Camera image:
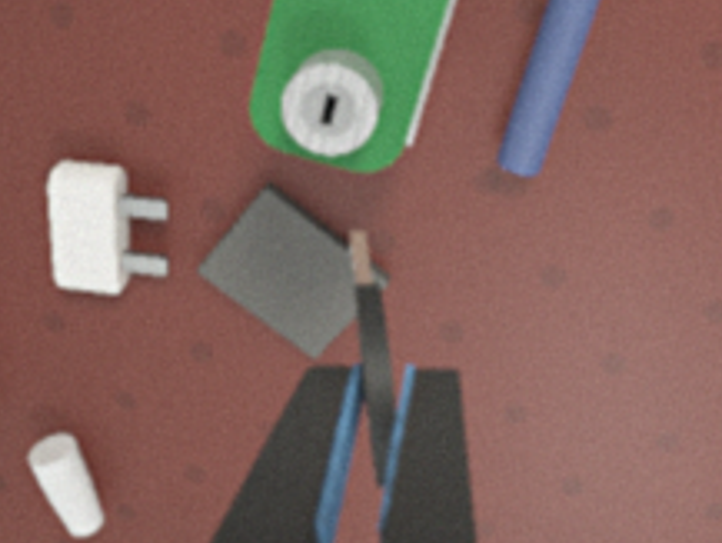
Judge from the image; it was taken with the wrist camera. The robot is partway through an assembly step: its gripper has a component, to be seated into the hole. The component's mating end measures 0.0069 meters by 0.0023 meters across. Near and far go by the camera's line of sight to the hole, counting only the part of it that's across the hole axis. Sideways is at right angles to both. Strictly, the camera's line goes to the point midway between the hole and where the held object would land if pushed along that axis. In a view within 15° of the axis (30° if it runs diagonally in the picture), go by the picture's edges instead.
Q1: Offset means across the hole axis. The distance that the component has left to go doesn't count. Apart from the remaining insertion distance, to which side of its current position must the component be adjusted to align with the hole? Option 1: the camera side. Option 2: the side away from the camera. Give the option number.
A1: 2
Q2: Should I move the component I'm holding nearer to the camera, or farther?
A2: I should move it farther.
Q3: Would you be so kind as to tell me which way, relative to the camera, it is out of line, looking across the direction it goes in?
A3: Toward the camera
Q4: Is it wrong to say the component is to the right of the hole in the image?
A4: No
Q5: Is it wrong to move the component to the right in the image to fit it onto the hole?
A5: Yes
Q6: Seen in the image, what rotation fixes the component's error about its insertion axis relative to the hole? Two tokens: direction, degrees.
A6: clockwise 17
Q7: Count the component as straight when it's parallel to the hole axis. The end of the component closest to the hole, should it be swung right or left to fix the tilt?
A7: It should be swung right.
